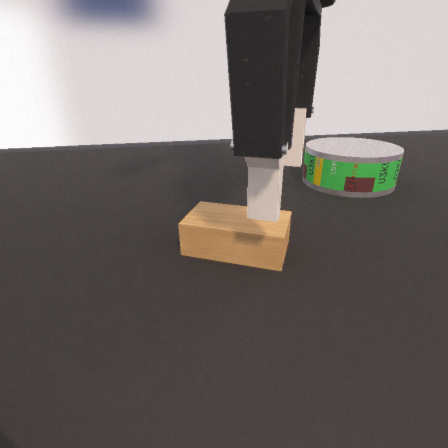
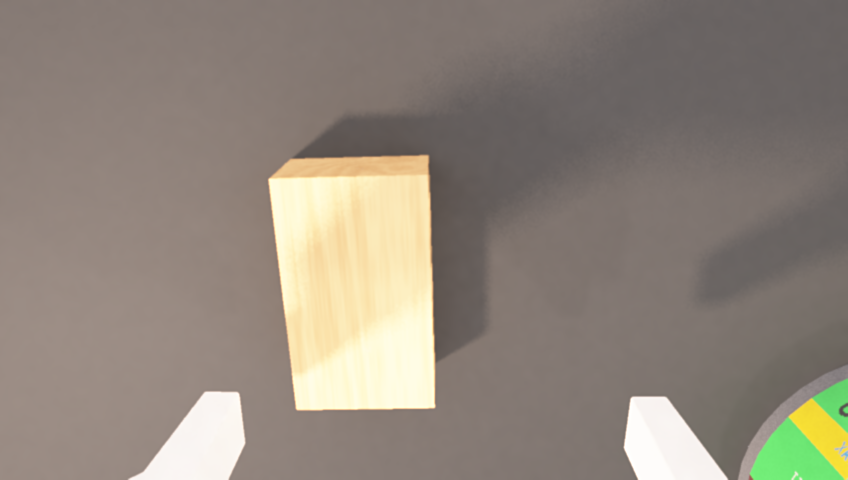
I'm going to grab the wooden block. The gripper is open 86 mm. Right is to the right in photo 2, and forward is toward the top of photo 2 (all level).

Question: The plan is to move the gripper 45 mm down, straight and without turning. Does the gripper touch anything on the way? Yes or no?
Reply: Yes
